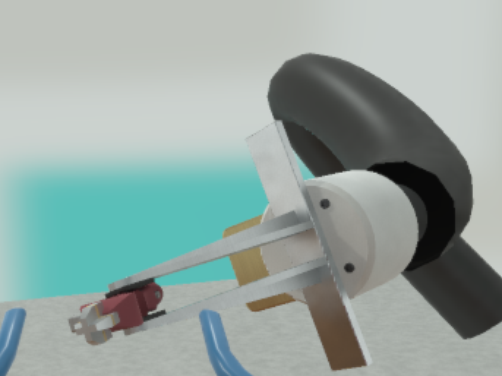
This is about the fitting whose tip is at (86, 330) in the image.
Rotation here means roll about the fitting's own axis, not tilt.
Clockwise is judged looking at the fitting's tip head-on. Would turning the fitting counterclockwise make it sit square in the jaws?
yes
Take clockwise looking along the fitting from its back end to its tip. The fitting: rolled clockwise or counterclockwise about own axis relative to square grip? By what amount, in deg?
5° counterclockwise
